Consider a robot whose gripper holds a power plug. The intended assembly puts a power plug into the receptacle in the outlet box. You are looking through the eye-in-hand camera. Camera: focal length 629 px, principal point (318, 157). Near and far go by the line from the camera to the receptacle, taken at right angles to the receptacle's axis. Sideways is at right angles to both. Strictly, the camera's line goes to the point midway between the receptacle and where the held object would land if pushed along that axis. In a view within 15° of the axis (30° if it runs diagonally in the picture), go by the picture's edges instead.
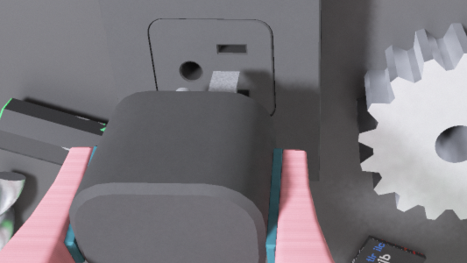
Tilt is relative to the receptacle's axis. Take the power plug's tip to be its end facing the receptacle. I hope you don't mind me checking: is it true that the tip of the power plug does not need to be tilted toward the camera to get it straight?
Yes
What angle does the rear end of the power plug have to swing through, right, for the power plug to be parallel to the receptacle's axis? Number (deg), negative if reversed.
-2
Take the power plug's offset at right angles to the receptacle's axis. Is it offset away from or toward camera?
Away
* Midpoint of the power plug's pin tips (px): (208, 94)
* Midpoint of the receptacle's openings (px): (213, 72)
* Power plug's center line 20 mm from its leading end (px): (195, 145)
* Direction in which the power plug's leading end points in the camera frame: [0.01, -0.64, 0.77]
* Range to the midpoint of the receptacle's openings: 16.6 cm
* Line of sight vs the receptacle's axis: 29°
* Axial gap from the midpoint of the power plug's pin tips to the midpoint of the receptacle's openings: 0.96 cm
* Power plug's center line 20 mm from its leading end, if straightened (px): (194, 139)
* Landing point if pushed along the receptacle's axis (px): (214, 76)
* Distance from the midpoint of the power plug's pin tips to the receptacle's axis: 0.14 cm
